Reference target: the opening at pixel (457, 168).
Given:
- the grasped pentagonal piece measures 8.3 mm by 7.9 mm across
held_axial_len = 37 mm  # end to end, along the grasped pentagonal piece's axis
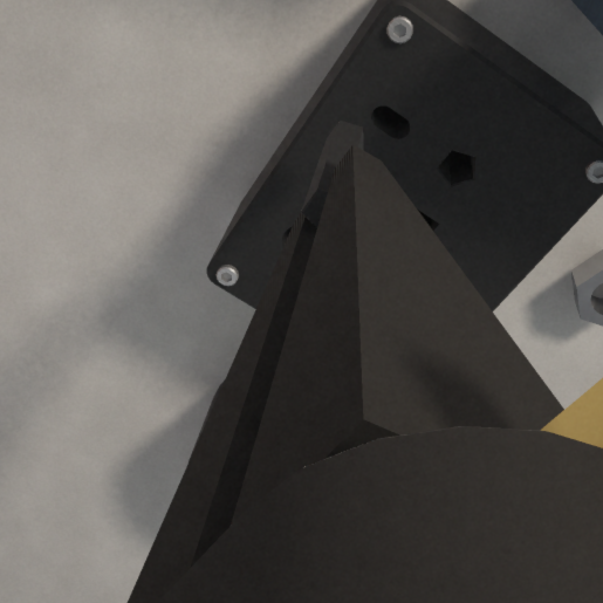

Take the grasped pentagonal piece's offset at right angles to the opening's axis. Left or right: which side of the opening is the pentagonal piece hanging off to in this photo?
left
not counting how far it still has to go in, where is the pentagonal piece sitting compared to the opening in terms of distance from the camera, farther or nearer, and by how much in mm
nearer, 10.3 mm
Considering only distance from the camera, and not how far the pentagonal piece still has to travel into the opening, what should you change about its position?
Move it farther from the camera
